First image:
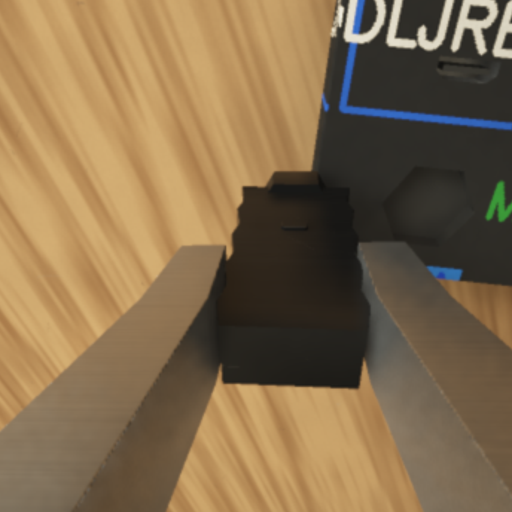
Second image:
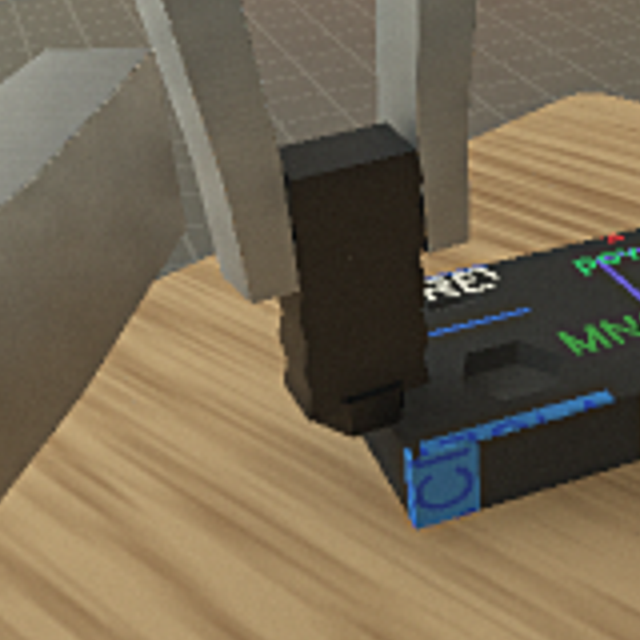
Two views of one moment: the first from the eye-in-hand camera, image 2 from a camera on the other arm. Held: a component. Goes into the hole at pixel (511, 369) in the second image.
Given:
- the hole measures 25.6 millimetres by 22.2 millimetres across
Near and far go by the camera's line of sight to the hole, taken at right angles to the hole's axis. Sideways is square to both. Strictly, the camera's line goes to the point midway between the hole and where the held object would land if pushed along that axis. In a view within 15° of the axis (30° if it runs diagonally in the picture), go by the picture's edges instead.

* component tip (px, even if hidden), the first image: (294, 203)

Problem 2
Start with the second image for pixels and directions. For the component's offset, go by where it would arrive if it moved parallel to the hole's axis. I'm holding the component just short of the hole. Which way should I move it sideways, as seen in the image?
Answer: Right.

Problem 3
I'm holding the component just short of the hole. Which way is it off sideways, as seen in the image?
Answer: Left.

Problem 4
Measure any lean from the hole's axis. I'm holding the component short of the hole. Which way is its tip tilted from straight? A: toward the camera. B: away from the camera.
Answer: B

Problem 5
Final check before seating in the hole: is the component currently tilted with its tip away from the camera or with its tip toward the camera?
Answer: It is tilted with its tip 5.0° away from the camera.
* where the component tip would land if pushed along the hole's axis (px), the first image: (295, 200)
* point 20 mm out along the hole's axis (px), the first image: (446, 238)
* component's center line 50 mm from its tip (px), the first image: (292, 317)

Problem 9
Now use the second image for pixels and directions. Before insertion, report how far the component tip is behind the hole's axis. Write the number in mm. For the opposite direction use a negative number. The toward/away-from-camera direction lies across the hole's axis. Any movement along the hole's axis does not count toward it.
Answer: -13.4

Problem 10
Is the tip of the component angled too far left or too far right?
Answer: Too far left
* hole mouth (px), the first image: (428, 208)
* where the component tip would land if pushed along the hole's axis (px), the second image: (359, 414)
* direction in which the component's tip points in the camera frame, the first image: [0.08, -0.61, 0.79]
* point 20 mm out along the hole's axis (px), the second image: (508, 291)
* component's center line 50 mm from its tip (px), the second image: (344, 203)

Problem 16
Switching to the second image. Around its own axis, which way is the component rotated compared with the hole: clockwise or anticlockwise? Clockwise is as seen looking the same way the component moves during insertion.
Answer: anticlockwise

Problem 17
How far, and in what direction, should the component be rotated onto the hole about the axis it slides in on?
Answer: 5.5 degrees clockwise
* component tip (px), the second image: (358, 406)

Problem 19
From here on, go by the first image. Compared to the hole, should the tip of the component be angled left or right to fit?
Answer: Left.
